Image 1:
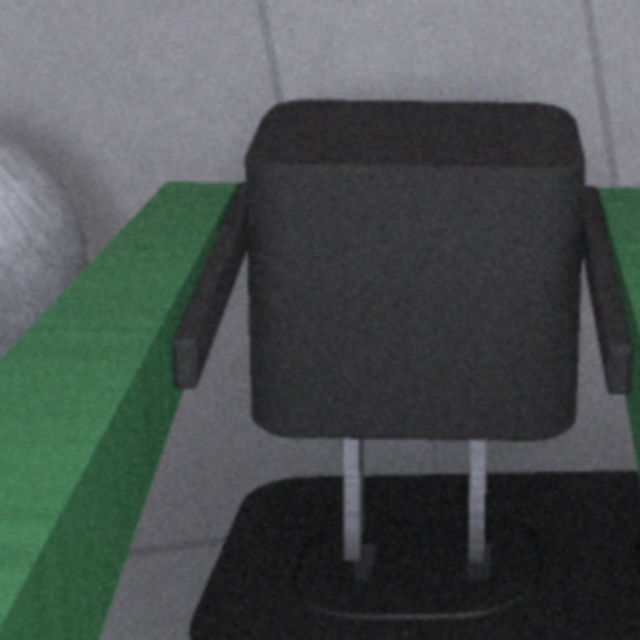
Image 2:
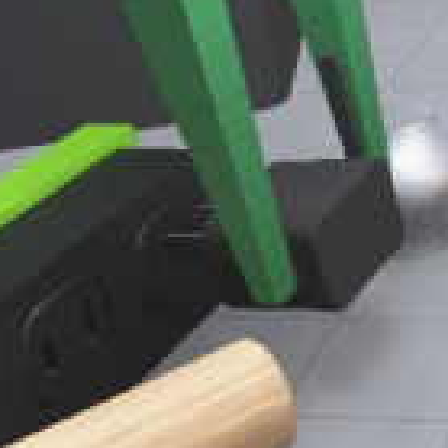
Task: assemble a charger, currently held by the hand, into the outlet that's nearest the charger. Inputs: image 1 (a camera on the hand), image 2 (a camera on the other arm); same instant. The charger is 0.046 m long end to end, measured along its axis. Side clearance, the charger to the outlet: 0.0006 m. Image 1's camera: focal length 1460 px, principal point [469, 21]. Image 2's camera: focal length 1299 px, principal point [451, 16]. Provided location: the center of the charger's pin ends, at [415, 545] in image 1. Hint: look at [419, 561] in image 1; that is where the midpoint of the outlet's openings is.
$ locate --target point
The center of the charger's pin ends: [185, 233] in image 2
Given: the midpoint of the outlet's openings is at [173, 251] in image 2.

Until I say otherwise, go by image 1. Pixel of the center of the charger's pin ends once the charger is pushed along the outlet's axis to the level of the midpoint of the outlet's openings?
[417, 585]
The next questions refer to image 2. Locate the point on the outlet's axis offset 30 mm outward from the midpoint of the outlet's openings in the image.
[292, 257]
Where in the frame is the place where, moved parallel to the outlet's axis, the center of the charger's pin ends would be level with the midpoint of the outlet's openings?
[168, 232]
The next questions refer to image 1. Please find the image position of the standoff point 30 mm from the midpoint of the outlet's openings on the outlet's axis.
[403, 296]
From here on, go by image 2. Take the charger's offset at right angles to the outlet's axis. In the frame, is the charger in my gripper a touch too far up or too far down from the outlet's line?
up
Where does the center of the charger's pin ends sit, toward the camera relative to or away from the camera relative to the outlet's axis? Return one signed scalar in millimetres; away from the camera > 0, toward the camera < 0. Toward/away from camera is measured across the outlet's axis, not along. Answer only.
-2.5
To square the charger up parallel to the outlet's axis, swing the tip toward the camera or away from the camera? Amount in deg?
Toward, 6 degrees
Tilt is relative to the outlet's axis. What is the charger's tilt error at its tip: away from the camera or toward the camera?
The tip is off by 6° away from the camera.
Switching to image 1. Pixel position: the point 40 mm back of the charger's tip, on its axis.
[417, 185]
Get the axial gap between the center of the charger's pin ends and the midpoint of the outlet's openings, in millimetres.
4.5 mm
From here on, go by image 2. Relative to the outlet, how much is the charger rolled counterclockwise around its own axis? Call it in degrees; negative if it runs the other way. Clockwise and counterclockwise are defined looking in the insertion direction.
3
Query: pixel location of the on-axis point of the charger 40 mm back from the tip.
[339, 231]
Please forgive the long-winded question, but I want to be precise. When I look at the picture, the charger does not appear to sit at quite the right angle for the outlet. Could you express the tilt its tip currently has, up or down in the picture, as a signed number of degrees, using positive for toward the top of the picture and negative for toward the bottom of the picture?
-2°
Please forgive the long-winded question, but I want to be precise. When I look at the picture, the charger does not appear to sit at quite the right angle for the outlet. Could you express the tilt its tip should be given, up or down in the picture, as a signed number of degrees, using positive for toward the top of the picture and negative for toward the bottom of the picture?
+2°
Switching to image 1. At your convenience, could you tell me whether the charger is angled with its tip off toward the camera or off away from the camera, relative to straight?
Away
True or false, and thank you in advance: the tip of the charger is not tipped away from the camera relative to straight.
False
